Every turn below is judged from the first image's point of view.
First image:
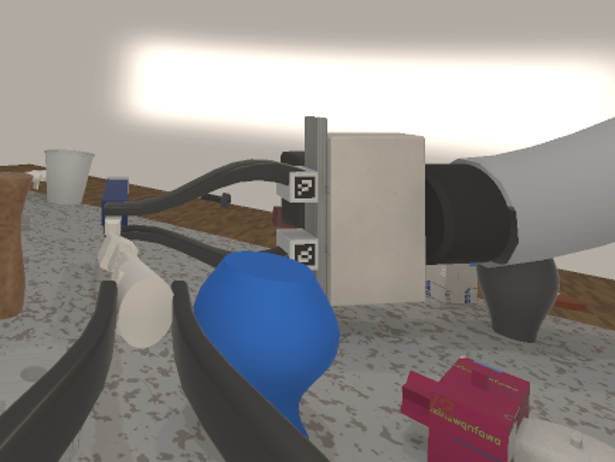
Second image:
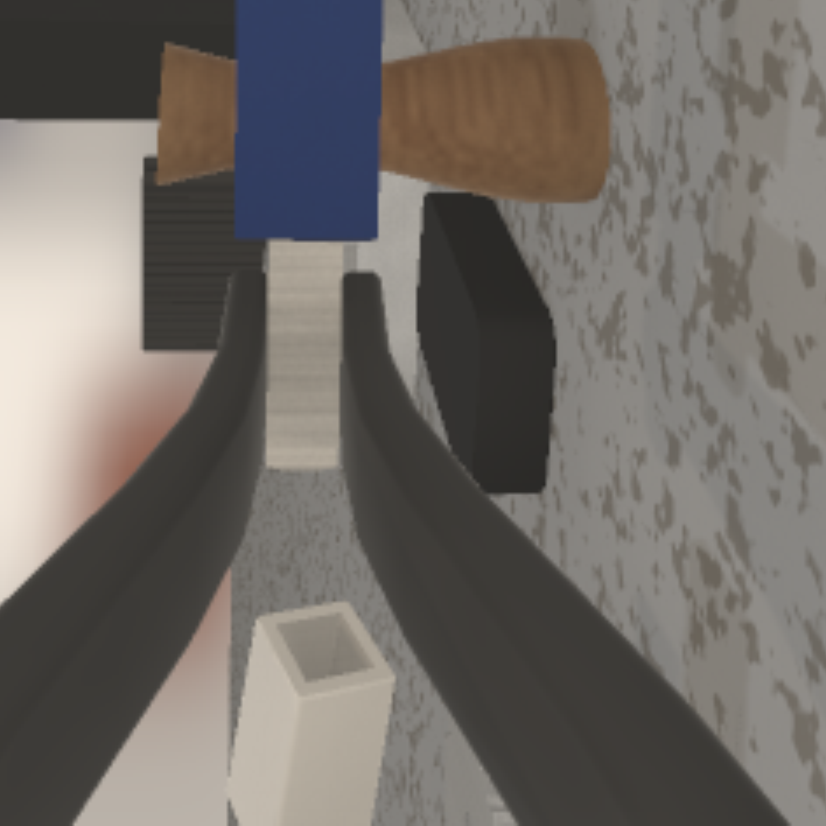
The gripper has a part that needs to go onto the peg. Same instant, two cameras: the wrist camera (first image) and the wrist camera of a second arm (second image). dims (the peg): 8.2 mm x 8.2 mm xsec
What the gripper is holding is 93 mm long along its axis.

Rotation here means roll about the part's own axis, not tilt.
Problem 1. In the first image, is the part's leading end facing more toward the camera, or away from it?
Away
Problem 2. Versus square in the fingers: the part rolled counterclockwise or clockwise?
Clockwise
